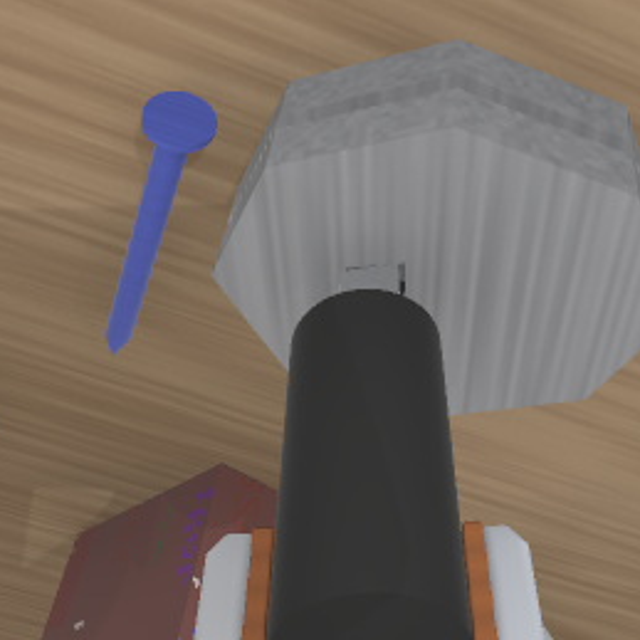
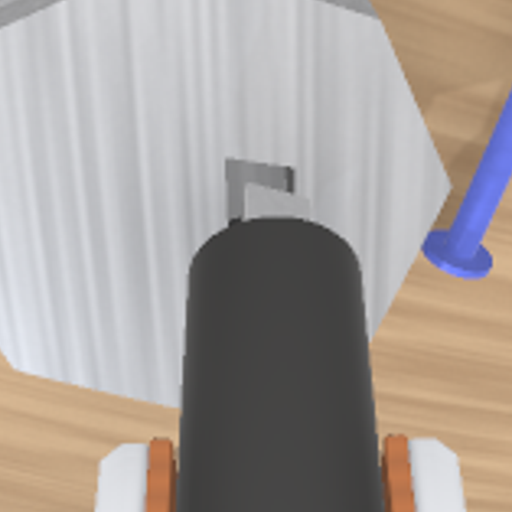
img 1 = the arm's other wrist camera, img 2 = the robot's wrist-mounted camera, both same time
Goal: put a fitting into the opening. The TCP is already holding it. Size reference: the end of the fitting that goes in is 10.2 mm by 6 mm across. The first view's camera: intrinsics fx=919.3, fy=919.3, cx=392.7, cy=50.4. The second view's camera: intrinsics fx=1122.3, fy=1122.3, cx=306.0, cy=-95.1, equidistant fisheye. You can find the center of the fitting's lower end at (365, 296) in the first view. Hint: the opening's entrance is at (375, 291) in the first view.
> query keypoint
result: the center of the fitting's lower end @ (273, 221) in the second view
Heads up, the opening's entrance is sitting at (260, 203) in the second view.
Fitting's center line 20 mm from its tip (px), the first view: (367, 453)
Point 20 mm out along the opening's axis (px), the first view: (352, 466)
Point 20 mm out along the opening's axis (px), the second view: (293, 335)
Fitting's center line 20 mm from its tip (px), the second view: (277, 391)
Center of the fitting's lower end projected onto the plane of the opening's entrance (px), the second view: (271, 212)
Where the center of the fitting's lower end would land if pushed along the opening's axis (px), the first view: (366, 284)

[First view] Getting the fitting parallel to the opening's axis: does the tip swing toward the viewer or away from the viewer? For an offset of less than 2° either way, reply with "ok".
Toward

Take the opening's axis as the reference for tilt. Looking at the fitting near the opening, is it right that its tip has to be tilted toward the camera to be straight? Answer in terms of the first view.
Yes

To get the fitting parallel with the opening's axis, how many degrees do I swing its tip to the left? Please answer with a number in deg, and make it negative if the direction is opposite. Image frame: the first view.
-6

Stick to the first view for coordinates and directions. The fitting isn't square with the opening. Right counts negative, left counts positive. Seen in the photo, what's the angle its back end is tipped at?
-6°

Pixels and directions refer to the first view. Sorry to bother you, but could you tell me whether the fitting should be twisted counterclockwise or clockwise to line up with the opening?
Counterclockwise

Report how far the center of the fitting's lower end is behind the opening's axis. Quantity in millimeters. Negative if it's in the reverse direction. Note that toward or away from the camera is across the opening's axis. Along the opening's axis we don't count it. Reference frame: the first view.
-1.0

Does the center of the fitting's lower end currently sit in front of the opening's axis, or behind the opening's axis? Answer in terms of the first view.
In front

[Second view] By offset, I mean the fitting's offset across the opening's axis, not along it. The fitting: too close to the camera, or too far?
Too far

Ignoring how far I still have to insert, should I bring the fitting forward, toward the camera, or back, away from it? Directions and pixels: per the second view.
I should bring it forward.

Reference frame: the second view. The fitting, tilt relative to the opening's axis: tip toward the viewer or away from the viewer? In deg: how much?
10° toward
